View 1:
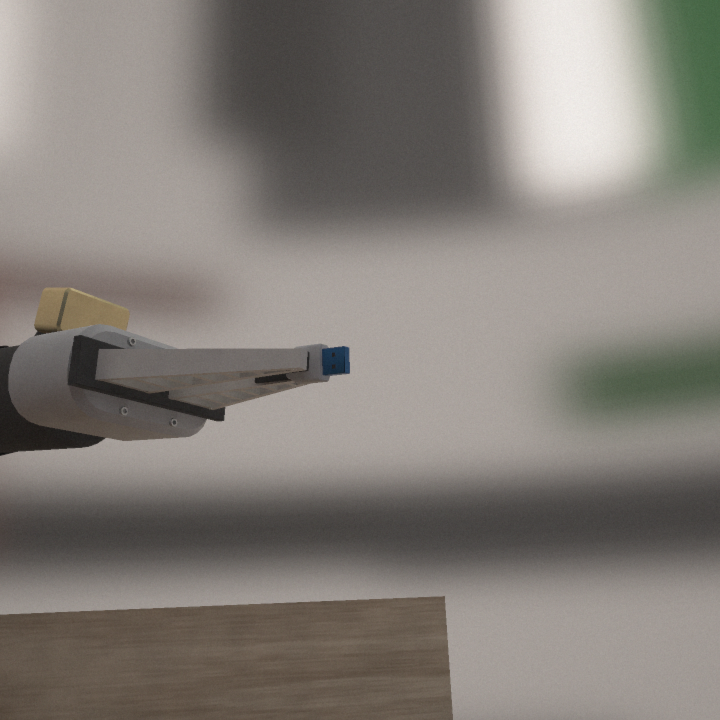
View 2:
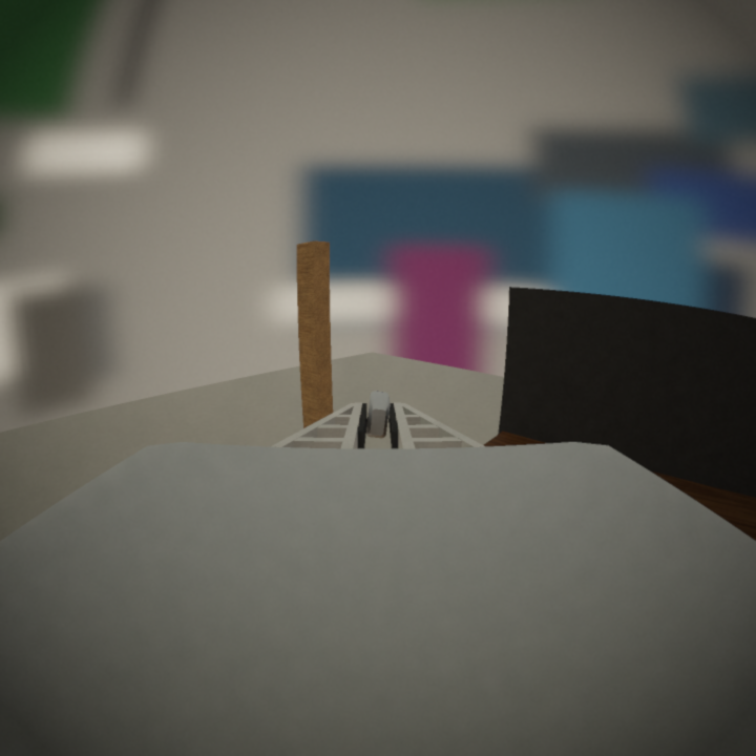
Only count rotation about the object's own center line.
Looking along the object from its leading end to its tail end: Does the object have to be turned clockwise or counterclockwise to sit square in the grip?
Clockwise
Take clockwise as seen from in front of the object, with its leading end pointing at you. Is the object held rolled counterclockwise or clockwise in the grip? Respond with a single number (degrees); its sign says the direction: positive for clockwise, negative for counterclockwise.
-6.6
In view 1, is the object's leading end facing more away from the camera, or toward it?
Toward
